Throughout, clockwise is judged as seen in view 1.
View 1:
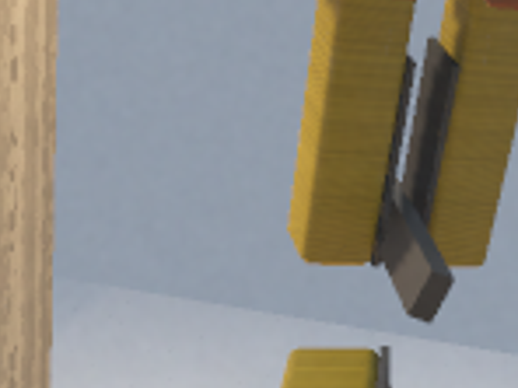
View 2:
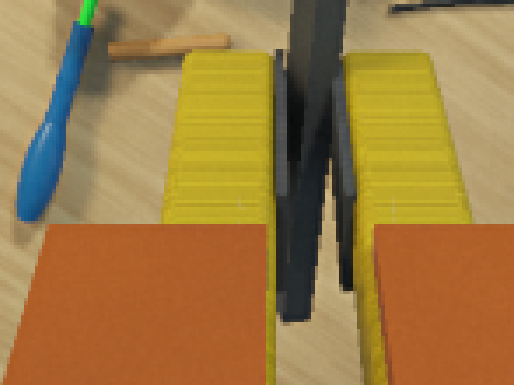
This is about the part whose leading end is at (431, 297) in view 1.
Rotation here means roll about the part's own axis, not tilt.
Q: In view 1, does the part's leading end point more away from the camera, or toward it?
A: Toward
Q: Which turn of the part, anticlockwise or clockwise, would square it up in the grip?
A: Anticlockwise
